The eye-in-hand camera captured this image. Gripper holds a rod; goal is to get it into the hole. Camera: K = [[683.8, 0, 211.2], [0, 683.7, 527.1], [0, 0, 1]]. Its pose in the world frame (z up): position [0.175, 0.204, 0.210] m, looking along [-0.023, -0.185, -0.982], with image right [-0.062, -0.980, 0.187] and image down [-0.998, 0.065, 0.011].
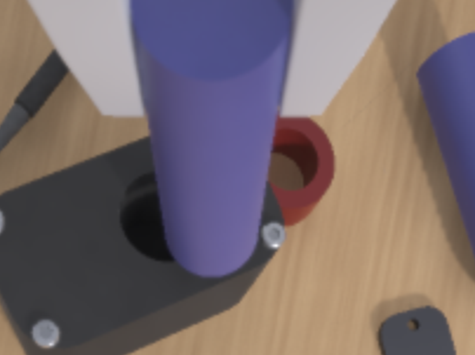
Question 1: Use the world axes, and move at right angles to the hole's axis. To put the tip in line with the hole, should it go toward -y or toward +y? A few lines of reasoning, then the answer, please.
Move to the right ≈ -11.9 mm, along [-0.39, -0.92, 0.00]
Move away from the viewer ≈ 2.6 mm, along [0.92, -0.39, 0.00]
y: -11.9 × -0.92 + 2.6 × -0.39 = 9.9 mm
Answer: +y
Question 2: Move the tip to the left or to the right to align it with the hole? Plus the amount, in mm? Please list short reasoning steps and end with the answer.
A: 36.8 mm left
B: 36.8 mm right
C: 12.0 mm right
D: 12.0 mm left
Tip at (211, 230), hole at (164, 216)
Gap along the axis ≈ 9.1 mm
Pushed straight in, it lands at (205, 245)
Its miss has a component of 47.8 px to the right
Scale that way ≈ 4.0 px/mm
Offset = 47.8 / 4.0 = 12.0 mm
Answer: D
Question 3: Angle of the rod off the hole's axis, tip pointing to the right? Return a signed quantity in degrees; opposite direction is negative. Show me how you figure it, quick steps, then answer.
Tip at (211, 230)
50 mm back along its center line: (211, 102)
If it were straight, that would be at (266, 109)
The difference has a component of 53.7 px to the left
At about 5.98 px/mm, that's 53.7 / 5.98 = 9.0 mm
Its tail end leans asin(9.0 / 50) = 10° that way, so its tip points to the right
Answer: 10
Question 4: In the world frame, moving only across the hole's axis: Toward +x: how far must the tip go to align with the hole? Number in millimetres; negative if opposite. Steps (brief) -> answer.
Move to the right ≈ -11.9 mm, along [-0.39, -0.92, 0.00]
Move away from the viewer ≈ 2.6 mm, along [0.92, -0.39, 0.00]
x: -11.9 × -0.39 + 2.6 × 0.92 = 7.0 mm
Answer: 7.0
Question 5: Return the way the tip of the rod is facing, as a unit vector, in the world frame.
[-0.02, -0.19, -0.98]
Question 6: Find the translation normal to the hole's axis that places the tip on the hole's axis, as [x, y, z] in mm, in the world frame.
[7.1, 10.0, 0.0]
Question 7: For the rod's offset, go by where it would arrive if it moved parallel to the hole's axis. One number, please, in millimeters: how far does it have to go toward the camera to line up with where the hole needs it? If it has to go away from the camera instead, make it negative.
-2.6 mm
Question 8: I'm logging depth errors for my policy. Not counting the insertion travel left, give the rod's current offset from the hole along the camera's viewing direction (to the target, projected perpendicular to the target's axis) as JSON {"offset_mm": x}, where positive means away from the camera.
{"offset_mm": -2.6}
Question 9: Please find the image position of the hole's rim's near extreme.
(149, 258)
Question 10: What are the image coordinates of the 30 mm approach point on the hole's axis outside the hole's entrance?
(181, 154)
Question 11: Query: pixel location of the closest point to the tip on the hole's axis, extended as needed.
(169, 200)
